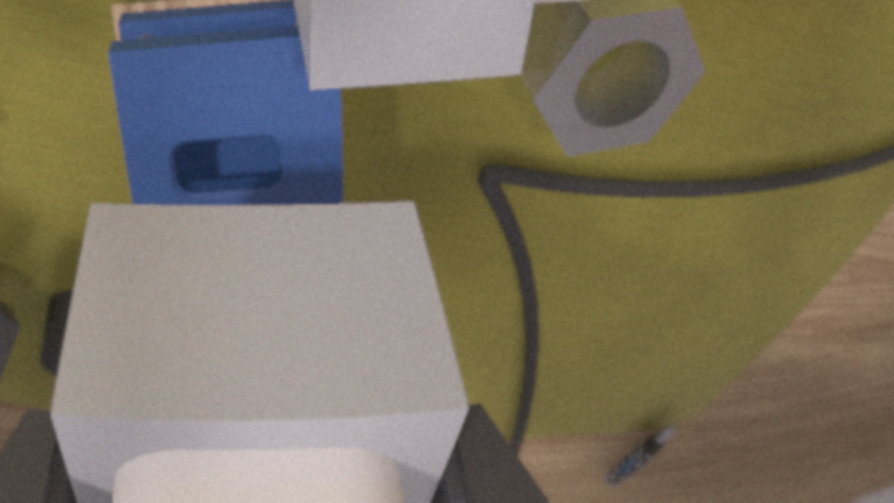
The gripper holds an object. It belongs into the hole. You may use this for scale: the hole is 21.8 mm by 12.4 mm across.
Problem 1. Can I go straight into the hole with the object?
Not yet. Tilt the object's back end 8 degrees closer to the camera, pivoting on its tip. Twist it 5 degrees counterclockwise, as seen from its back end. Shift the object 0.3 cm left. Then guide it straight in.
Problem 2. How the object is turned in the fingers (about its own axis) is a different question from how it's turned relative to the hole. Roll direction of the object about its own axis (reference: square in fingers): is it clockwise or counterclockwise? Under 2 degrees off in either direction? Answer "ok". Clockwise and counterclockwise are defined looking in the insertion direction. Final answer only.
ok
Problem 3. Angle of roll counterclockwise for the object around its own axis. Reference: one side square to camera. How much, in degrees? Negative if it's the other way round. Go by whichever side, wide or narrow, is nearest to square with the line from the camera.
-2
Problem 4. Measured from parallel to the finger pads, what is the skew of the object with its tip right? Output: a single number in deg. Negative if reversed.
0
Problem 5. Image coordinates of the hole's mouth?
(228, 168)
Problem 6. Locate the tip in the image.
(248, 229)
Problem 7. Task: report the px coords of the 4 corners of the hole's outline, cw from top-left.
(171, 145), (280, 137), (283, 189), (178, 197)
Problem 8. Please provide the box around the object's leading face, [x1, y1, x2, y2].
[191, 205, 306, 250]
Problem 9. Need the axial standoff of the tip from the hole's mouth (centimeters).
2.2
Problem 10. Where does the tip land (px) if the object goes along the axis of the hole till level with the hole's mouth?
(245, 166)
